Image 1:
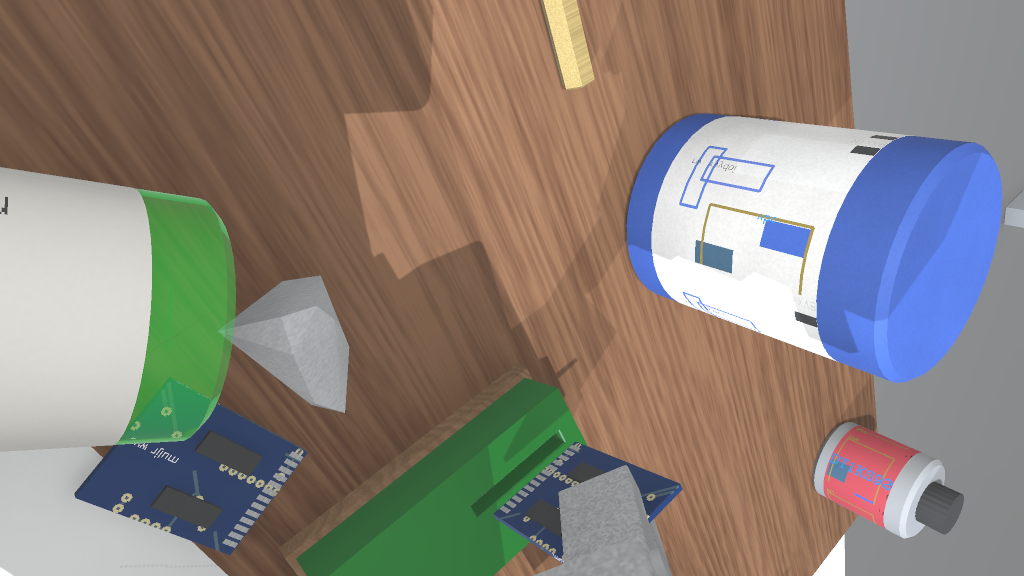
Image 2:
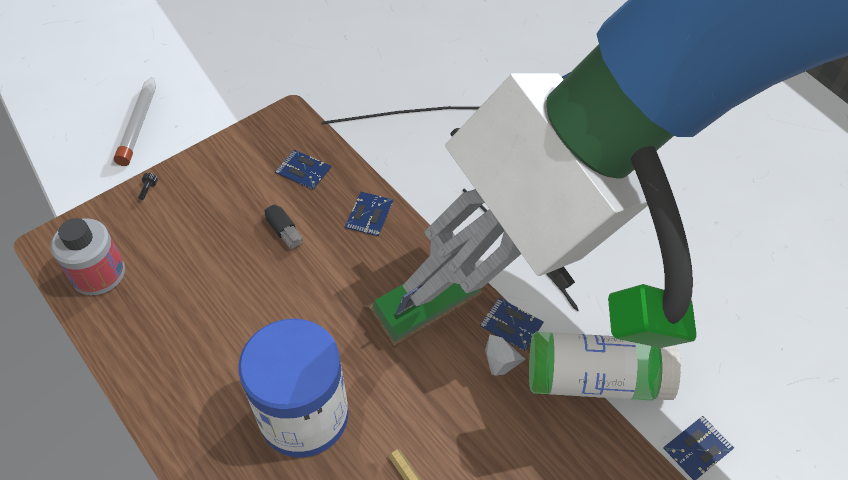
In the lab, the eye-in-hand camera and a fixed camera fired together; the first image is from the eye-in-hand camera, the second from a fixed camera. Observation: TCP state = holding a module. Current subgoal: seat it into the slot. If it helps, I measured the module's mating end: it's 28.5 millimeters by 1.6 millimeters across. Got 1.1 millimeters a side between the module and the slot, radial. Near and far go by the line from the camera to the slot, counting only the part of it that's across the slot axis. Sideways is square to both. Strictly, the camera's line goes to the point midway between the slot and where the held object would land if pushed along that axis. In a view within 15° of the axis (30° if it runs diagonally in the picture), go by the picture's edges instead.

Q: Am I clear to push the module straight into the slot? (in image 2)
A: Yes. It's lined up and straight, so slide it straight in.
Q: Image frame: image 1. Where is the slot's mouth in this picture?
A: (519, 473)
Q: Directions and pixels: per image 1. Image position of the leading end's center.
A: (536, 478)
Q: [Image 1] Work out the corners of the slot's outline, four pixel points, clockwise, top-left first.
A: (471, 506), (559, 431), (564, 442), (478, 517)
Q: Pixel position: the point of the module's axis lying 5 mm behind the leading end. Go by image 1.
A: (547, 484)
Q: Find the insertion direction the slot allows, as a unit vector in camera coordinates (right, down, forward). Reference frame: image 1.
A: [-0.51, -0.05, 0.86]
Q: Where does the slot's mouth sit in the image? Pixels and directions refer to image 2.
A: (412, 306)
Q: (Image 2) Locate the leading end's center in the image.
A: (413, 304)
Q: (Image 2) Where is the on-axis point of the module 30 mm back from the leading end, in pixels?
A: (419, 290)
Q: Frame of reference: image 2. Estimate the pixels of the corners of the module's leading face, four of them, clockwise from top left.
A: (395, 313), (429, 293), (430, 295), (397, 315)
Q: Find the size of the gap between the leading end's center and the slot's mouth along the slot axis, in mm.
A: 7.2 mm
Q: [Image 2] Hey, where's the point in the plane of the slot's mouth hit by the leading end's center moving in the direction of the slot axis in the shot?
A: (411, 307)
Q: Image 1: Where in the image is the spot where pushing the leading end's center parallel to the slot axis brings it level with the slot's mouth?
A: (521, 470)
